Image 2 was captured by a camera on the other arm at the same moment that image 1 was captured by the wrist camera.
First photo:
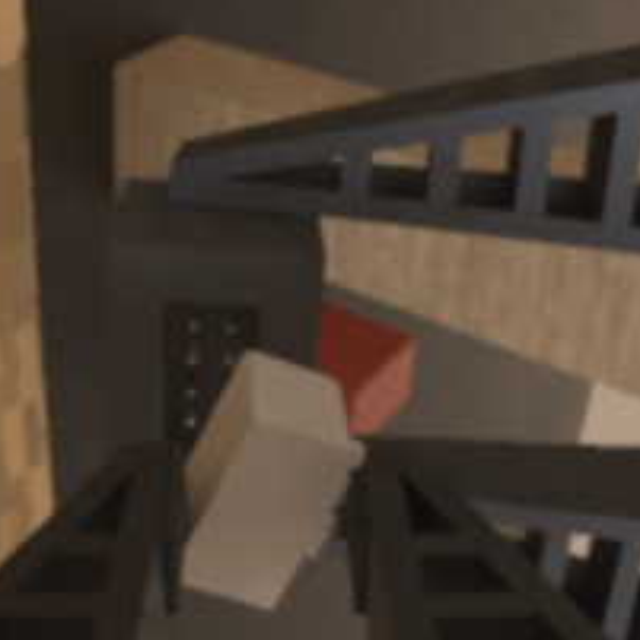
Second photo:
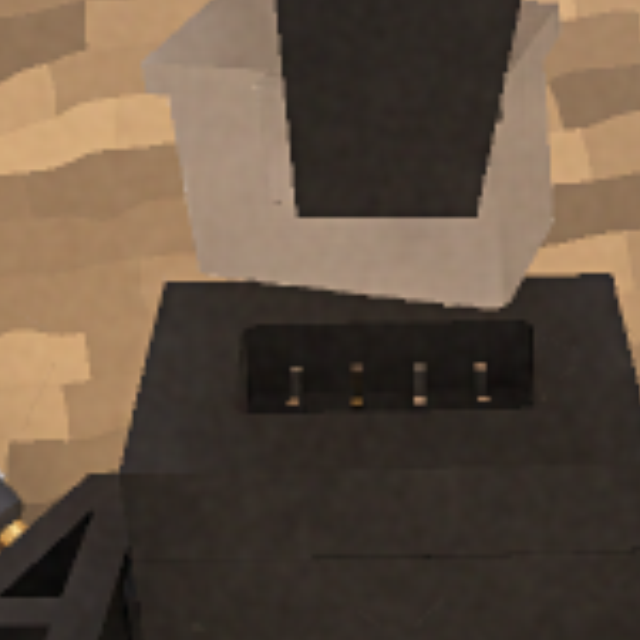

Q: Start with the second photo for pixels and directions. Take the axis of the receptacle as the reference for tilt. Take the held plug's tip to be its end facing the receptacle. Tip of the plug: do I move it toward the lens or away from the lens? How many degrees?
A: Toward the lens, 3°
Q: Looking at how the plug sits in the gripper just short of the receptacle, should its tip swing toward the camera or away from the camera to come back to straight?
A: Its tip should swing 3° toward the camera.
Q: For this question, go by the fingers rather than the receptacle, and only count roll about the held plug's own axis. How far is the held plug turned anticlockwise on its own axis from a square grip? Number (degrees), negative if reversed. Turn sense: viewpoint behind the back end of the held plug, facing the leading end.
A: -25
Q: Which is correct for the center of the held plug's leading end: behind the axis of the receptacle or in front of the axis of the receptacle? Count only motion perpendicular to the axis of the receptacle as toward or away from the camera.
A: In front
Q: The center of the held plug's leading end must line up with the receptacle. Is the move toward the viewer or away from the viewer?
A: Away
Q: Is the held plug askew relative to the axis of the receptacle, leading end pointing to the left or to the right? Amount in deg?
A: Right, 4°
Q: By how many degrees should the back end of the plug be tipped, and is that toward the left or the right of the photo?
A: 4°, toward the right.
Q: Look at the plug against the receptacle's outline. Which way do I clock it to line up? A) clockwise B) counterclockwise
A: B
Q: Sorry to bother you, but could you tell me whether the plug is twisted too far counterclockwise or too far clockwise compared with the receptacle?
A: Clockwise
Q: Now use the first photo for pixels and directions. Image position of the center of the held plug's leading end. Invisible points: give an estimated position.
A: (254, 437)
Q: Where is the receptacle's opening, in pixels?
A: (210, 382)
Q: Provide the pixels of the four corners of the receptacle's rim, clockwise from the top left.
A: (163, 300), (264, 305), (254, 459), (159, 454)
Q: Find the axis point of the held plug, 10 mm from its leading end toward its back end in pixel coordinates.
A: (261, 493)
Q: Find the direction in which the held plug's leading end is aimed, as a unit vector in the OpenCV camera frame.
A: [-0.08, -0.45, 0.89]
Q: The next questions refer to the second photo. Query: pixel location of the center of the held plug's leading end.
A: (377, 247)
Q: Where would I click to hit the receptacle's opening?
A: (387, 365)
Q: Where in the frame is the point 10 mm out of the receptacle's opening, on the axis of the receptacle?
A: (383, 231)
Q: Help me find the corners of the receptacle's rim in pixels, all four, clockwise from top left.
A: (243, 325), (532, 319), (544, 407), (230, 414)
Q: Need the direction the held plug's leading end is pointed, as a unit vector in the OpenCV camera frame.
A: [0.07, 0.86, 0.51]
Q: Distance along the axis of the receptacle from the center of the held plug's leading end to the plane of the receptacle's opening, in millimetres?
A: 11.5 mm
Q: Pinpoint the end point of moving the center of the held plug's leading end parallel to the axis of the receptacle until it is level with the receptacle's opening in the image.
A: (382, 405)
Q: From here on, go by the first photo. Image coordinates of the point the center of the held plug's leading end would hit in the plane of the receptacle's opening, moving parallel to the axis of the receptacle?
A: (253, 387)
